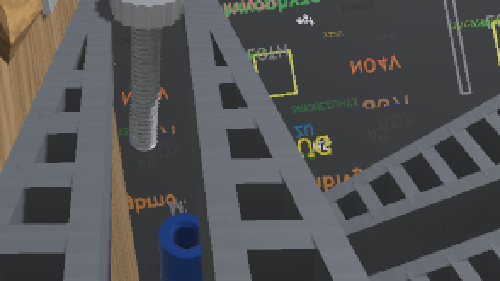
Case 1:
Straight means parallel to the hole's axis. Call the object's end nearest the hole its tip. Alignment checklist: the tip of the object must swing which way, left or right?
right

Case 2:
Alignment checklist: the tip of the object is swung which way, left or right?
left

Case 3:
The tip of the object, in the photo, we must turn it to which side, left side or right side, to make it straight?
right

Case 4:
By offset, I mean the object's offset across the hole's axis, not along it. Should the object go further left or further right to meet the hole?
right

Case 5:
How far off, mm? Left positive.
7.5 mm

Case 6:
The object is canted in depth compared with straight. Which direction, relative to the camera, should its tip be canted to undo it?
Away from the camera

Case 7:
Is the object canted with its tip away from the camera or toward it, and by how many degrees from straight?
Tip toward the camera, 4°

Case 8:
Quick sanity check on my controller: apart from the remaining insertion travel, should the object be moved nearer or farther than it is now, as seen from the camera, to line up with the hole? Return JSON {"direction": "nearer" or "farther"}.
{"direction": "farther"}

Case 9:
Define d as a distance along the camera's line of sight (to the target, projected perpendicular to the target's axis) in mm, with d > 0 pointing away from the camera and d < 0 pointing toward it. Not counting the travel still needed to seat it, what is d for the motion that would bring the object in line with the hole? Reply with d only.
1.3
